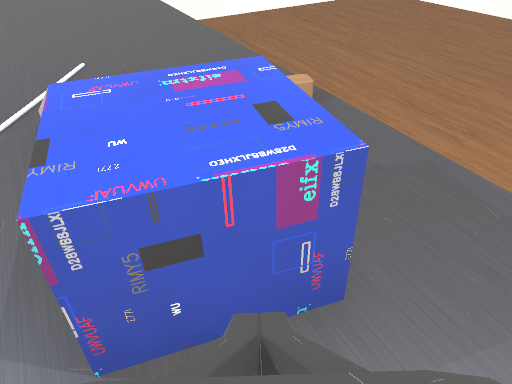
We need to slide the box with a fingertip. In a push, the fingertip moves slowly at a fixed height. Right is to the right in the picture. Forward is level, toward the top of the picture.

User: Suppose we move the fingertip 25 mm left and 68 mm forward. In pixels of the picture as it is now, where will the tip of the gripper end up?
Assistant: (206, 211)

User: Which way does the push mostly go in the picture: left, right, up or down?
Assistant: up

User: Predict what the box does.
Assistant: It slides along with almost no turn.

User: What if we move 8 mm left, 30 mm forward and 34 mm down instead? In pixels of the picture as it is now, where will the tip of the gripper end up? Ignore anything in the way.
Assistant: (242, 322)
